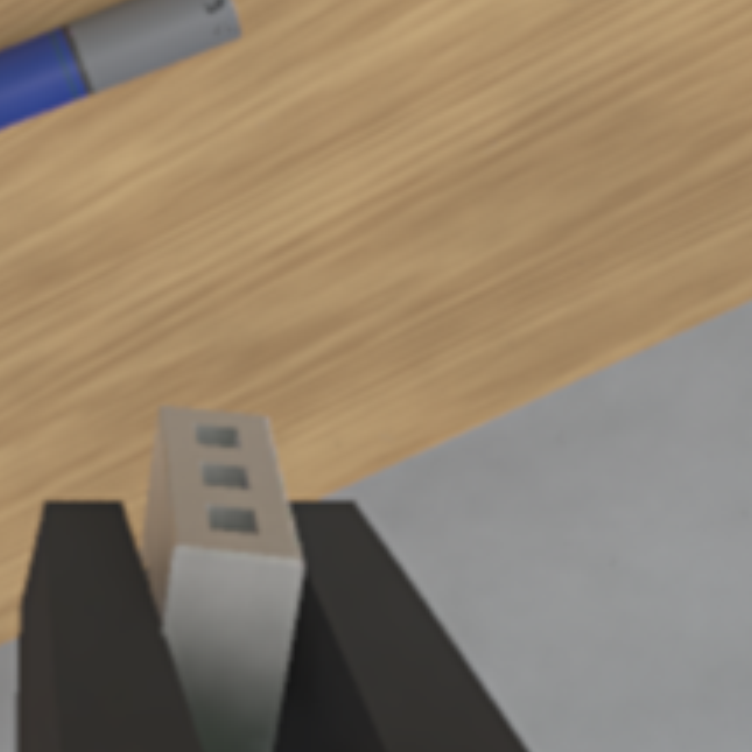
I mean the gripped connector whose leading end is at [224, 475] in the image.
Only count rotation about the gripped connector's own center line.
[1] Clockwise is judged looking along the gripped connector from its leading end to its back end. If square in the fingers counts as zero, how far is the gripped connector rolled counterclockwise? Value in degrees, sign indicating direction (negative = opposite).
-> -12
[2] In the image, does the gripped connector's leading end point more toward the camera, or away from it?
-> Toward
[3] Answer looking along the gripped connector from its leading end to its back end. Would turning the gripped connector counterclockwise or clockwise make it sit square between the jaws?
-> Counterclockwise
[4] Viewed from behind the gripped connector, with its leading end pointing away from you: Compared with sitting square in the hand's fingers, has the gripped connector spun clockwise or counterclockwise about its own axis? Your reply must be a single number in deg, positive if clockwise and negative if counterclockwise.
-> -12
